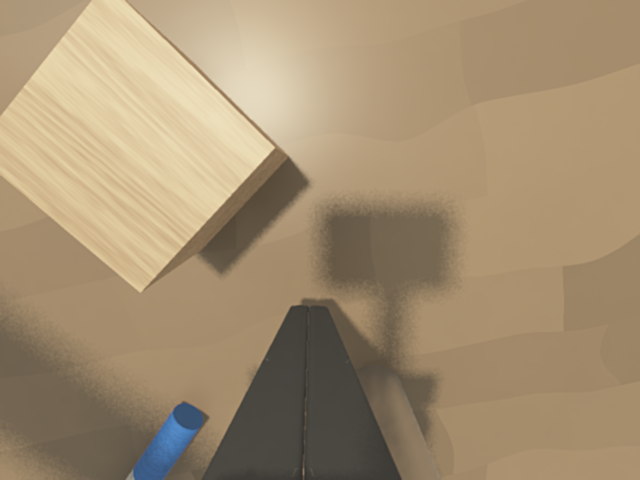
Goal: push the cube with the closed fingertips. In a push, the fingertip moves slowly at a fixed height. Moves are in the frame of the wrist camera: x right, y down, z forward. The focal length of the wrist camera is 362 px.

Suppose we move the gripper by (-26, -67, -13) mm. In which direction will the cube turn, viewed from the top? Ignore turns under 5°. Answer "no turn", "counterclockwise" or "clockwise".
counterclockwise

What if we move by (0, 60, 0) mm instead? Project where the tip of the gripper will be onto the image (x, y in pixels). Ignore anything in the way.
(309, 449)

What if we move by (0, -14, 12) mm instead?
(309, 275)
